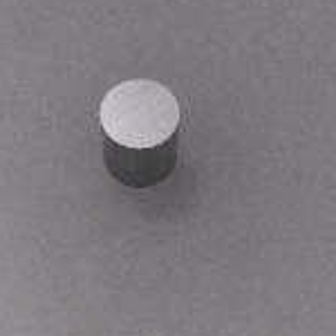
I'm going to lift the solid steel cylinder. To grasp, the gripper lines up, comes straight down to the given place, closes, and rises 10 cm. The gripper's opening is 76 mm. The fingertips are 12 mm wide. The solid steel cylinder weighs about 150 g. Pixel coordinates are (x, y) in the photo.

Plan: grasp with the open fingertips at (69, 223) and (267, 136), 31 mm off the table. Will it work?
No
